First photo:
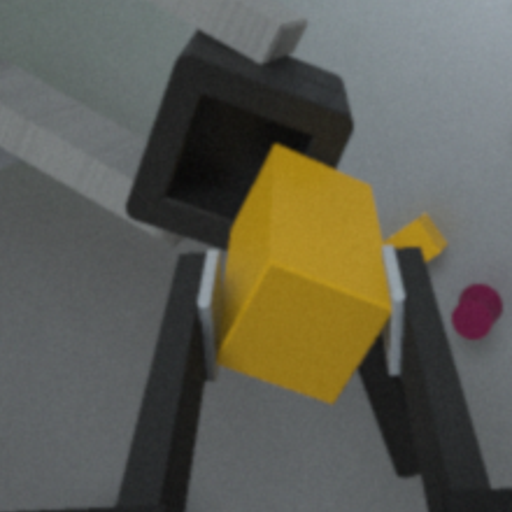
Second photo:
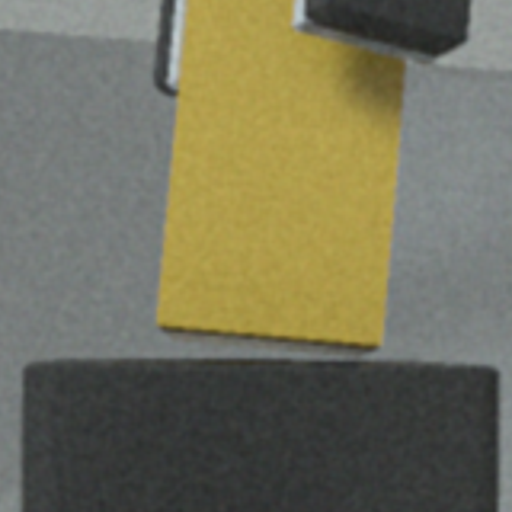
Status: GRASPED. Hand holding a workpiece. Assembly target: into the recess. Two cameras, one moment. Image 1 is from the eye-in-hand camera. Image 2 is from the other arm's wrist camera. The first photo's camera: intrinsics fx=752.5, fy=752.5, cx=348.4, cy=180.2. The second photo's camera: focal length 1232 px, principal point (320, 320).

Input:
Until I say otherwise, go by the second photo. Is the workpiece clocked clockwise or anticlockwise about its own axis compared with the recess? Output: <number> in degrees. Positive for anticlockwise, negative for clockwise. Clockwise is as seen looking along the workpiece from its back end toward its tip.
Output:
-4

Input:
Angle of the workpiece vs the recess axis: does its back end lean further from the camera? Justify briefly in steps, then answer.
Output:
Tip at (267, 345)
20 mm back along its center line: (286, 132)
If it were straight, that would be at (269, 129)
The difference has a component of 1.6 px further from the camera
At about 1.85 px/mm, that's 1.6 / 1.85 = 0.9 mm
Its back end leans asin(0.9 / 20) = 3° that way, so its tip points nearer to the camera
Answer: yes

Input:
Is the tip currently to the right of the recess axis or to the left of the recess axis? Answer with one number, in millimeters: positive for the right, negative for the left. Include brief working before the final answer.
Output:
Tip at (267, 345), recess at (252, 361)
Gap along the axis ≈ 1.3 mm
Pushed straight in, it lands at (267, 359)
Its miss has a component of 15.1 px to the right
Scale that way ≈ 11.5 px/mm
Offset = 15.1 / 11.5 = 1.3 mm
Answer: 1.3

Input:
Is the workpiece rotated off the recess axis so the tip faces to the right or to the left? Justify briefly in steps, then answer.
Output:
Tip at (267, 345)
20 mm back along its center line: (286, 132)
If it were straight, that would be at (269, 129)
The difference has a component of 17.7 px to the right
At about 10.74 px/mm, that's 17.7 / 10.74 = 1.6 mm
Its back end leans asin(1.6 / 20) = 5° that way, so its tip points to the left
Answer: left

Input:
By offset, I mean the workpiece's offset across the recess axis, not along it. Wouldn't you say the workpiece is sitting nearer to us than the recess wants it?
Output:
No

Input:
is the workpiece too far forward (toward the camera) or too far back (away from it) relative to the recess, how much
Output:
too far back, 13.2 mm

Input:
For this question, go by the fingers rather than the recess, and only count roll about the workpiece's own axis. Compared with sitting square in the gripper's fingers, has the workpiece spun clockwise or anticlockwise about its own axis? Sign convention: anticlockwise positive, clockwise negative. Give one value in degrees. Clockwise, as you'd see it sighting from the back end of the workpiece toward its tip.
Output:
-27

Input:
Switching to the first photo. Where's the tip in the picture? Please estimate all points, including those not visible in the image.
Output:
(300, 206)

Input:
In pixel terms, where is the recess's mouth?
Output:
(238, 168)

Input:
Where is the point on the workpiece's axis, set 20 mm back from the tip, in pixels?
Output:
(301, 265)

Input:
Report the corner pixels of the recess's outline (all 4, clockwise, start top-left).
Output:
(202, 96), (312, 138), (271, 235), (165, 198)

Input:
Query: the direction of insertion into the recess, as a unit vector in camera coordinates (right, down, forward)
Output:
[-0.07, -0.36, 0.93]

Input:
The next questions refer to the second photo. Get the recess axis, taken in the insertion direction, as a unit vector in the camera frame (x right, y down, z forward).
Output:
[-0.01, 1.00, -0.02]

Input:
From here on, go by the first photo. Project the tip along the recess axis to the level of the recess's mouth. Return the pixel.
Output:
(300, 203)
